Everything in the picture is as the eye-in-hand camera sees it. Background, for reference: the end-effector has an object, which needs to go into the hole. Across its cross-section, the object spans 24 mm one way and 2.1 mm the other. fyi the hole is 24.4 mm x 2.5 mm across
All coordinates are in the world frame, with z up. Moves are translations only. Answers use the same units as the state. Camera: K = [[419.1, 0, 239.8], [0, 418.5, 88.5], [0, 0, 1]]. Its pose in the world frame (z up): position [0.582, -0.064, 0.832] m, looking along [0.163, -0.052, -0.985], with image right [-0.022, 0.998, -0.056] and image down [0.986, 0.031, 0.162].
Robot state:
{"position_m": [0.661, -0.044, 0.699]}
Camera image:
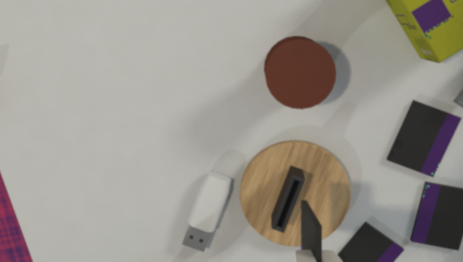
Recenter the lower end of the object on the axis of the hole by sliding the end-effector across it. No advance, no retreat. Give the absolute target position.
[0.663, -0.049, 0.699]
